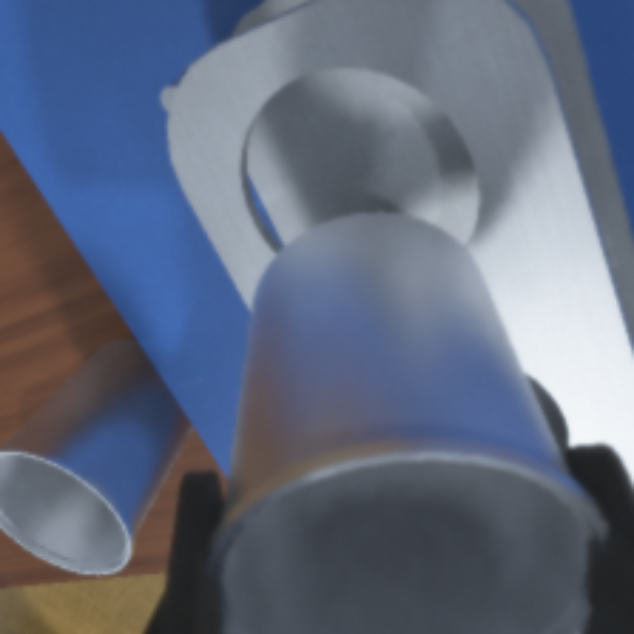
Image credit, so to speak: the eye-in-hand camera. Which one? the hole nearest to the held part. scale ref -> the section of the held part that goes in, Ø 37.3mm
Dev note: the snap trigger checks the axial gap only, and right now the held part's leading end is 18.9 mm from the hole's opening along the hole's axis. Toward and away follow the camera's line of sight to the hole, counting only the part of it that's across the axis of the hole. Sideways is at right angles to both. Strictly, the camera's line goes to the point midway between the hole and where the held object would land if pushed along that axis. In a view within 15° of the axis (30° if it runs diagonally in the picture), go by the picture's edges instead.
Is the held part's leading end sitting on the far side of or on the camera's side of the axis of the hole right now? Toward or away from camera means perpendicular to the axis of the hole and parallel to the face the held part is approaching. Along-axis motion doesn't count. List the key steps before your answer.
Leading end at (368, 317), hole at (354, 193)
Gap along the axis ≈ 18.9 mm
Pushed straight in, it lands at (399, 255)
Its miss has a component of 31.0 px away from the camera
Scale that way ≈ 5.06 px/mm
Offset = 31.0 / 5.06 = 6.1 mm
Final answer: far side
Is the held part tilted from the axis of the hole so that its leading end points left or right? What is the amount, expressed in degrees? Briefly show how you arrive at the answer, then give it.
Leading end at (368, 317)
50 mm back along its center line: (400, 568)
If it were straight, that would be at (249, 552)
The difference has a component of 136.2 px right
At about 8.31 px/mm, that's 136.2 / 8.31 = 16.4 mm
Its rear end leans asin(16.4 / 50) = 19° that way, so its leading end points left
Final answer: left, 19°
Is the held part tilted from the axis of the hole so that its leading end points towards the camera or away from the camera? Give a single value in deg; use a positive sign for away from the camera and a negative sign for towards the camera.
9
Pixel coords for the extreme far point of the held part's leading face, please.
(324, 400)
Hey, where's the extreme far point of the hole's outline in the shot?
(309, 280)
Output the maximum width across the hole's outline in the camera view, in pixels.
249 px
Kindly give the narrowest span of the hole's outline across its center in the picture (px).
217 px
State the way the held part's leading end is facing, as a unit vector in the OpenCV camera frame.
[0.00, -0.70, 0.72]
